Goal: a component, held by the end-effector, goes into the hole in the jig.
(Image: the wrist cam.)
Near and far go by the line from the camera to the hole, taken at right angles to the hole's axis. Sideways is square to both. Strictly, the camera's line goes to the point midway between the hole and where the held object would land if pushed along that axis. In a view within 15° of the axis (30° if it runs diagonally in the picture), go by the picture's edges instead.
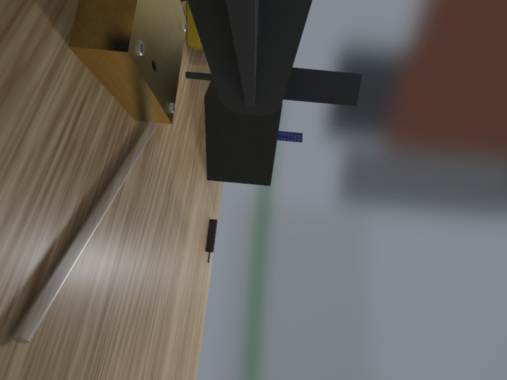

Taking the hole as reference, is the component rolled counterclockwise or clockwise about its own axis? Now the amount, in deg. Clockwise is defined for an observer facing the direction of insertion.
Hard to tell from this view: somewhere between 8° counterclockwise and 45° counterclockwise. I'd look again from closer, or from another side.
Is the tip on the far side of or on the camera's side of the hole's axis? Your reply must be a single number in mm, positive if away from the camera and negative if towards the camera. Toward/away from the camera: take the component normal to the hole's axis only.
-1.3
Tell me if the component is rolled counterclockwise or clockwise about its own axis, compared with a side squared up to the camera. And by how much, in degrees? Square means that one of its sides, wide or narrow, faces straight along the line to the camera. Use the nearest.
Can't tell exactly from this view: probably between 32° clockwise and 5° counterclockwise. I'd look again from closer, or from another side.
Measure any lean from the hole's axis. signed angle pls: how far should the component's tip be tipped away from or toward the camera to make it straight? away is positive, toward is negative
+2°
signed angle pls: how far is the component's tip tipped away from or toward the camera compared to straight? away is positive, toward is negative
-2°
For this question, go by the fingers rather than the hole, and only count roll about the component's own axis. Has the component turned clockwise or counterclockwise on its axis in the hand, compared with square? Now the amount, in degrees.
Unclear from this view: somewhere between 3° counterclockwise and 39° counterclockwise. I'd look again from closer, or from another side.
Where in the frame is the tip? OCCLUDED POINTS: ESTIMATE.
(186, 75)
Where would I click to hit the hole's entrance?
(154, 66)
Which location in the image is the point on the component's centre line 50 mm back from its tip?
(325, 87)
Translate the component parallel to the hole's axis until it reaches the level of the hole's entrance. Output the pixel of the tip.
(152, 71)
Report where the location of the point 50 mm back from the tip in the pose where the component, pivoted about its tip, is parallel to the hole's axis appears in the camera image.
(327, 88)
